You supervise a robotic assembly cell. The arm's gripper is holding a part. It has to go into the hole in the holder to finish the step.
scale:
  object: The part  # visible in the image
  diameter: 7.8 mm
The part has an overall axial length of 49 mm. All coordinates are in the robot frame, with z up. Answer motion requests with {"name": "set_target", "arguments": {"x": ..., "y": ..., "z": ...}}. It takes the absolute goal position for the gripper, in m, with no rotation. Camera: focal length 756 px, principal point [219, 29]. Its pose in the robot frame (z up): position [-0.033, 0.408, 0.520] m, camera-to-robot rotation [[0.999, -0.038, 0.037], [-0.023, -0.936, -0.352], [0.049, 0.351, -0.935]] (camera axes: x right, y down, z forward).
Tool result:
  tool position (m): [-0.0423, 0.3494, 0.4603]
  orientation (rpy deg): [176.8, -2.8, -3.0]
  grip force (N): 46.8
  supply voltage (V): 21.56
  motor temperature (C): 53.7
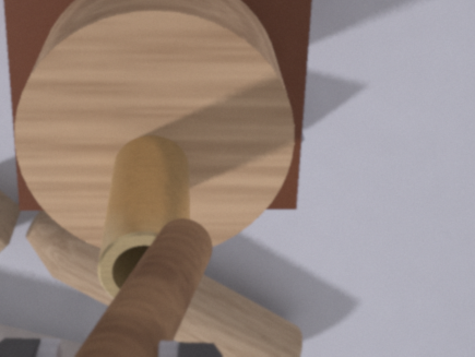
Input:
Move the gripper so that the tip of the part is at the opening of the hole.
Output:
{"name": "set_target", "arguments": {"x": -0.0485, "y": 0.3421, "z": 0.4565}}

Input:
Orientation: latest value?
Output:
[176.8, -2.8, -3.0]
